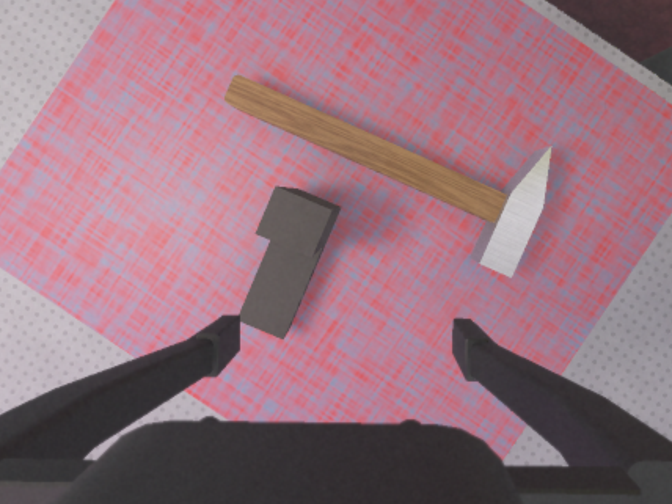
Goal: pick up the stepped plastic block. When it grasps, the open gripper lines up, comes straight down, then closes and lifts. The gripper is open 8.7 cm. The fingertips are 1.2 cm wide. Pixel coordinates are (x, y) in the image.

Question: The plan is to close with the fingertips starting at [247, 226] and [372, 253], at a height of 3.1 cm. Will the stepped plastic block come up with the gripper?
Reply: Yes
